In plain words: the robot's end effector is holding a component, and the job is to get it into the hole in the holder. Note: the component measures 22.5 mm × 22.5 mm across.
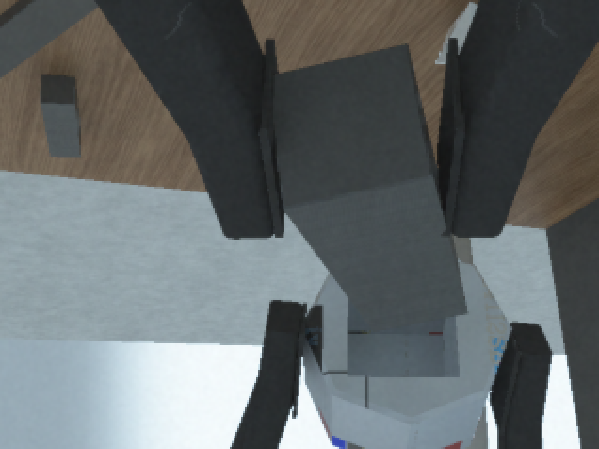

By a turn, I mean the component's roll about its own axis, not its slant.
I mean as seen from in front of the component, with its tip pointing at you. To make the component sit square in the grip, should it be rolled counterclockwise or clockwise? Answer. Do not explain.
Counterclockwise
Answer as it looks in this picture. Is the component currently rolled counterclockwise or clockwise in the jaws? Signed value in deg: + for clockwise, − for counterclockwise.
-8.4
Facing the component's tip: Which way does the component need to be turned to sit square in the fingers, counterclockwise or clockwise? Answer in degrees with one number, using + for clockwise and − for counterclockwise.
-8.4
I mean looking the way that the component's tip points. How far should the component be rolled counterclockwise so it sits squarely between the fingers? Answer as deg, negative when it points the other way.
-8.4
